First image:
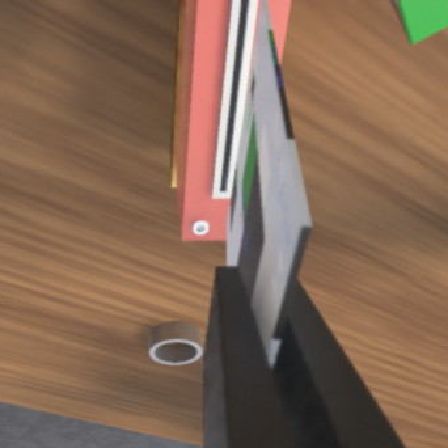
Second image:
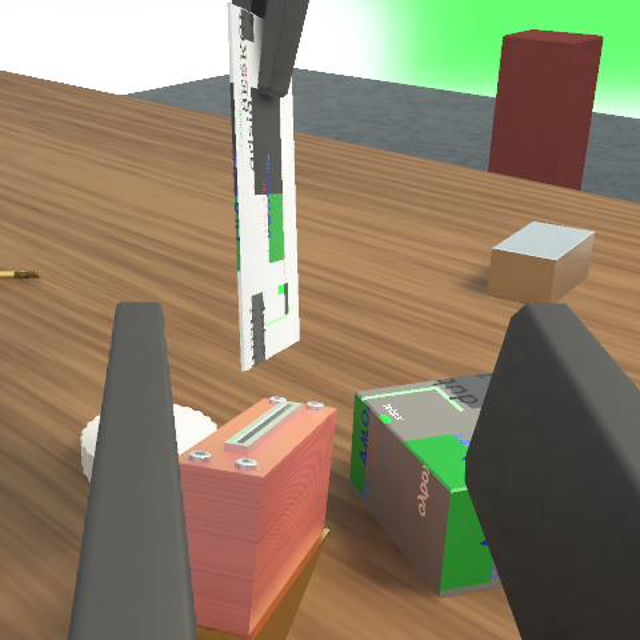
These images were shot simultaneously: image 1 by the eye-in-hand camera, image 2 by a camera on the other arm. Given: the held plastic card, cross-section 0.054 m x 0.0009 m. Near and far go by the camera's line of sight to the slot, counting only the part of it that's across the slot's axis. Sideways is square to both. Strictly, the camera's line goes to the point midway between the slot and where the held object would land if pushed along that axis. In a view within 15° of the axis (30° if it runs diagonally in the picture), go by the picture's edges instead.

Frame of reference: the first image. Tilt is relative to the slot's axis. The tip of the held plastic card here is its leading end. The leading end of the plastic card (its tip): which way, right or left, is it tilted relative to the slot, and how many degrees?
Right, 7°
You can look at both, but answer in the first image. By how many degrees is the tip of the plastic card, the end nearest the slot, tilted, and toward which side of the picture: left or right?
7° to the right
